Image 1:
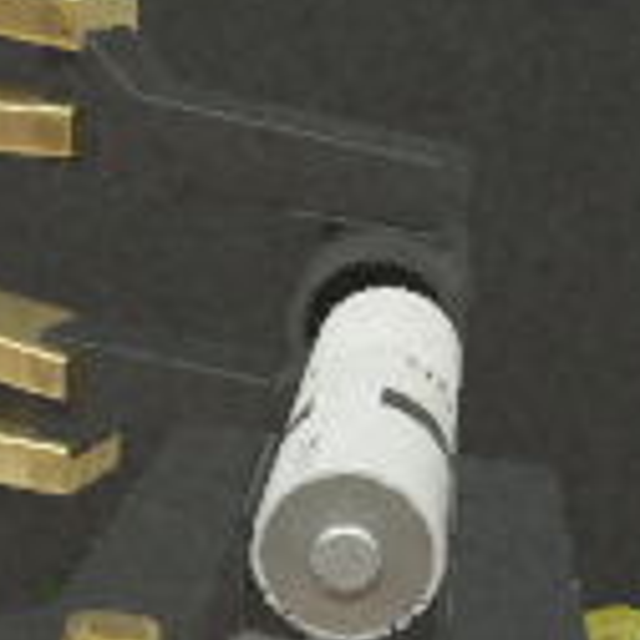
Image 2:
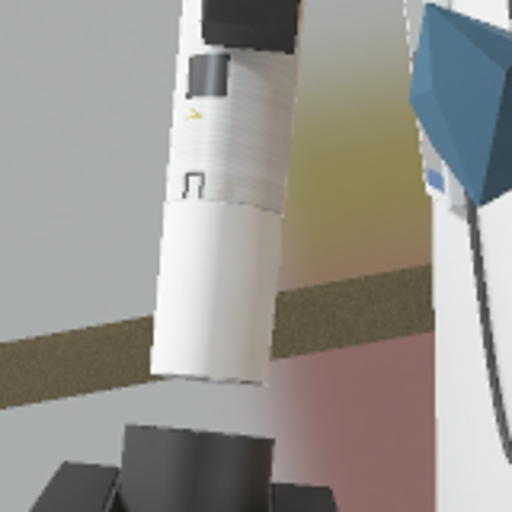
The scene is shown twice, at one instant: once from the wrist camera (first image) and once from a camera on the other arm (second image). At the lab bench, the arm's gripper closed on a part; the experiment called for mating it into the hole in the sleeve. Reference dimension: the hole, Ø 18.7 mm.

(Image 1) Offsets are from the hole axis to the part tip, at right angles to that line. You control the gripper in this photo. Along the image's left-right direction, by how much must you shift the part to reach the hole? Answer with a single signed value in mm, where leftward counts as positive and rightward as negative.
+2.1 mm
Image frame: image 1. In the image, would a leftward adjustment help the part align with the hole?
Yes
